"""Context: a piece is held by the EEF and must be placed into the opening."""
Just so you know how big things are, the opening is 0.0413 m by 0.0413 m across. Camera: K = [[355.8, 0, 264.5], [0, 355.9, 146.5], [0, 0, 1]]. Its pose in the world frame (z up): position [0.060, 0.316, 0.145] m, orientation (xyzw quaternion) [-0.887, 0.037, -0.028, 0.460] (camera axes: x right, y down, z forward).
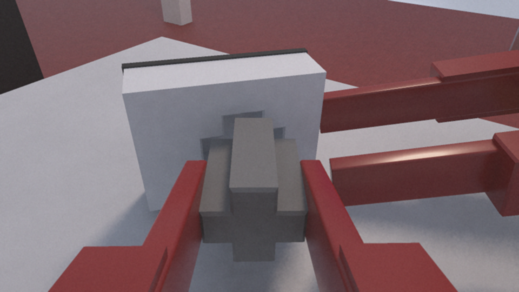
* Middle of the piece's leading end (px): [253, 151]
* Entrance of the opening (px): [244, 149]
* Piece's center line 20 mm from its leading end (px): [253, 178]
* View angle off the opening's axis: 38°
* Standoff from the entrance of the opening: 10.9 mm
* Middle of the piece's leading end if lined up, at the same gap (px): [249, 162]
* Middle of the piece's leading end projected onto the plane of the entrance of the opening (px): [248, 139]
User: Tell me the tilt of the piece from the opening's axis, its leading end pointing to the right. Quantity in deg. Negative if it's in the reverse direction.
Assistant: 14
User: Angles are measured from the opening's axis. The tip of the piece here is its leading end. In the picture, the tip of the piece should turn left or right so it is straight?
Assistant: left
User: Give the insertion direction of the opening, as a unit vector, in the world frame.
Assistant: [-0.19, 0.98, 0.00]
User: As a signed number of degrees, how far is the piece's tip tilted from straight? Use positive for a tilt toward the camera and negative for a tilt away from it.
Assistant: -5°
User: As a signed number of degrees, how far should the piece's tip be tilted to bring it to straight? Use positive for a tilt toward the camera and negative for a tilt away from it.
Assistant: +5°
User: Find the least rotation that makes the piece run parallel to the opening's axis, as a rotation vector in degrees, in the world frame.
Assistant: [0, 0, 15]
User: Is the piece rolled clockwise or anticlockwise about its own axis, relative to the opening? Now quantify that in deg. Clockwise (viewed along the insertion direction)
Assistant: 0°
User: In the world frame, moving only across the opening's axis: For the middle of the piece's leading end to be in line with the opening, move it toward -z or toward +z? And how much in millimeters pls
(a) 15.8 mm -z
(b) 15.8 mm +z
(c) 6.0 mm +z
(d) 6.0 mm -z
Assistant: d
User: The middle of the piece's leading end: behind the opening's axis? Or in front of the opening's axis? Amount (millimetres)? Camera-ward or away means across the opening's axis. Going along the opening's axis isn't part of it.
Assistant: In front, 5.1 mm
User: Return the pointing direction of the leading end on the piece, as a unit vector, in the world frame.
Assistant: [0.06, 1.00, -0.01]
